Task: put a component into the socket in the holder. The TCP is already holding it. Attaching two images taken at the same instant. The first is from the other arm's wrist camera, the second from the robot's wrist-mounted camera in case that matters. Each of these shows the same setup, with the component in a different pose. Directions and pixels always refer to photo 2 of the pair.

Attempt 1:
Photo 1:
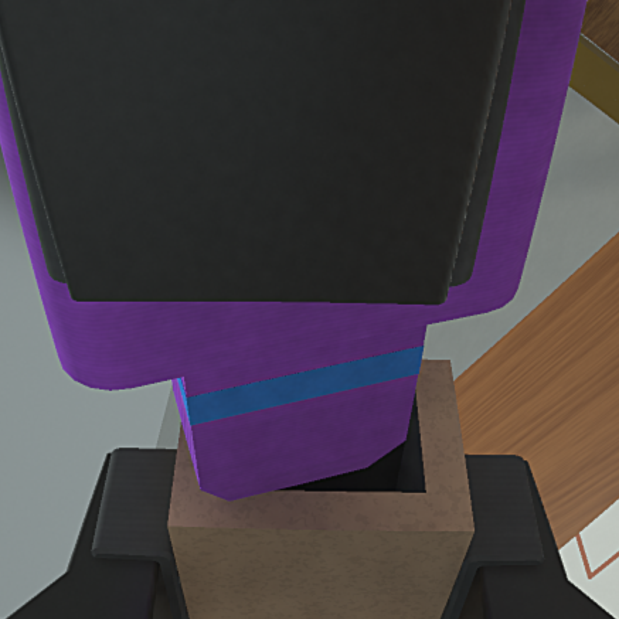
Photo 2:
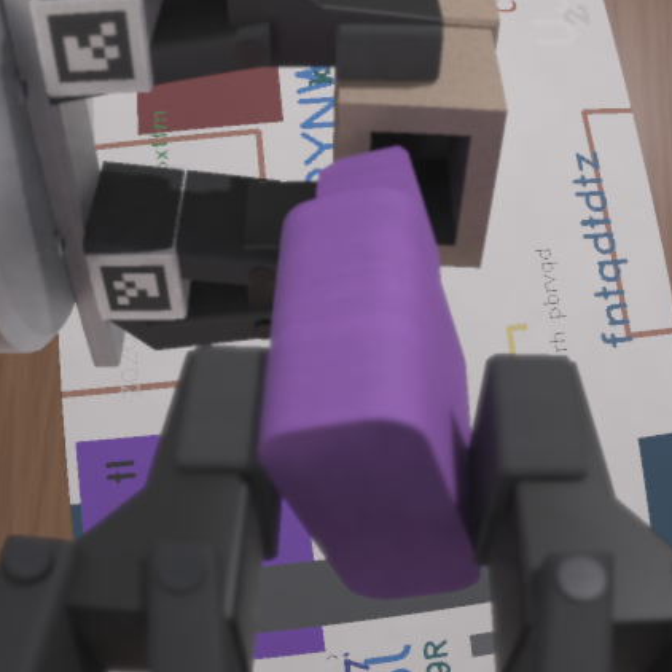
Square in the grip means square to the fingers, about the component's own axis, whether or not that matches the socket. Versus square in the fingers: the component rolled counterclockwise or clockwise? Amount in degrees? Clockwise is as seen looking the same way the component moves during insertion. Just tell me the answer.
counterclockwise, 17°
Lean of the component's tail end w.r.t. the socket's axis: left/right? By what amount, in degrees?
0°
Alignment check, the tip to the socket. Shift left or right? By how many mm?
right, 5 mm

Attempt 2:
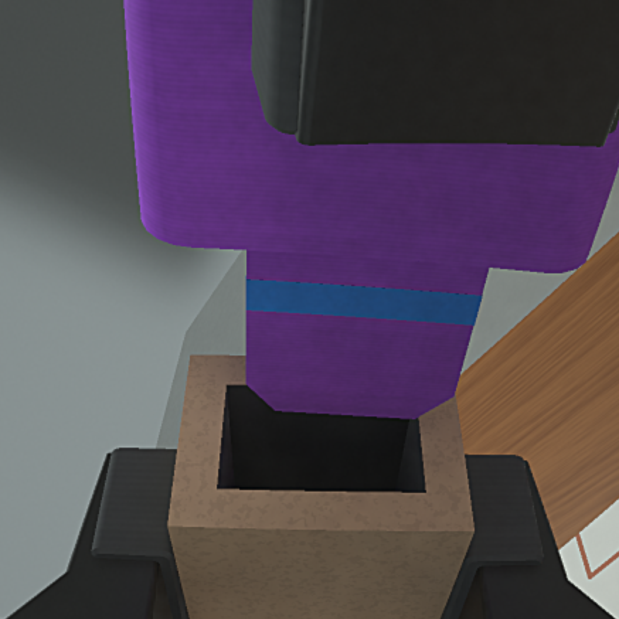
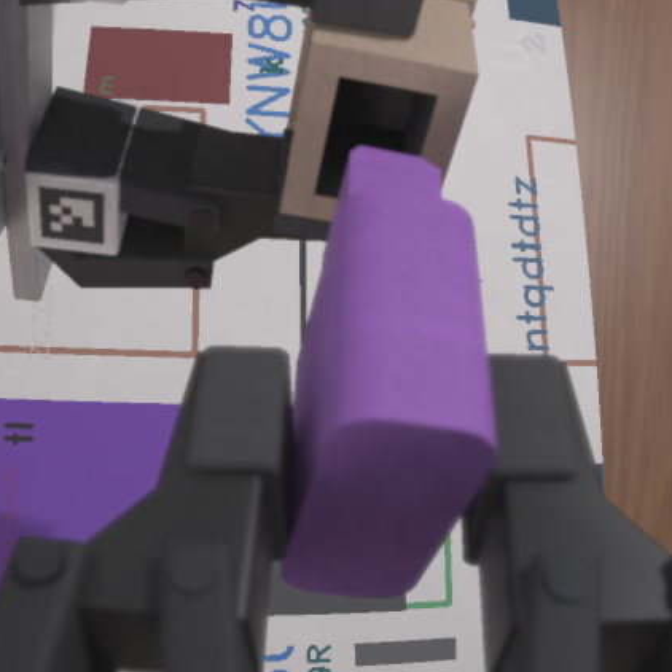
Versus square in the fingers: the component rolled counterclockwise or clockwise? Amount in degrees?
clockwise, 11°
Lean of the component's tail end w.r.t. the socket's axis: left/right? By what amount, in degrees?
right, 1°
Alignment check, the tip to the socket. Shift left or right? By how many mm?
left, 1 mm

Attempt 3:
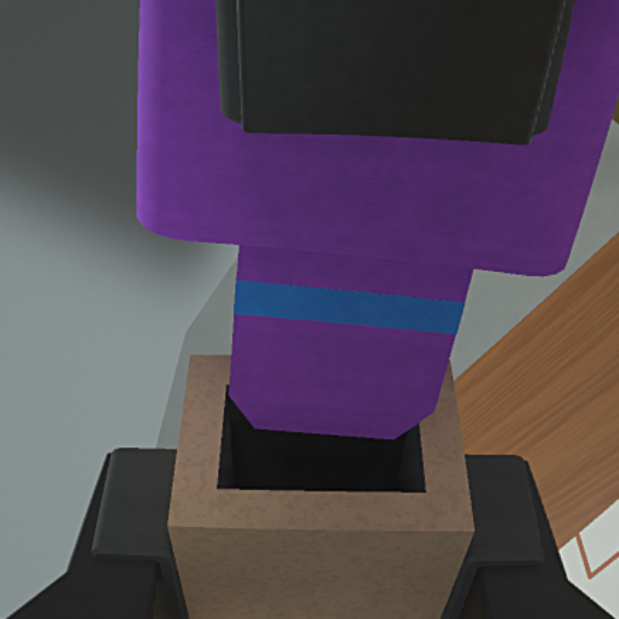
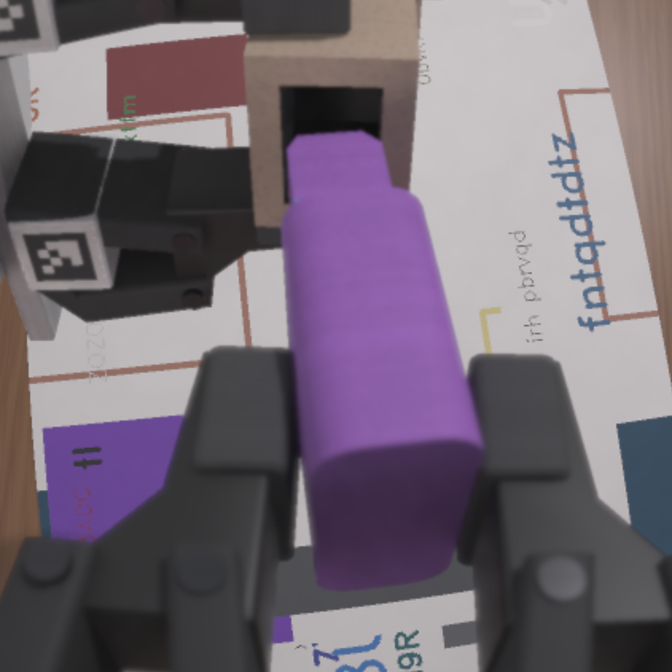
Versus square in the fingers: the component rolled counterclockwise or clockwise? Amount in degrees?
0°
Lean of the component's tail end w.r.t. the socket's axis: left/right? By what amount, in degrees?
right, 9°
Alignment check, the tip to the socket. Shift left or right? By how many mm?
0 mm
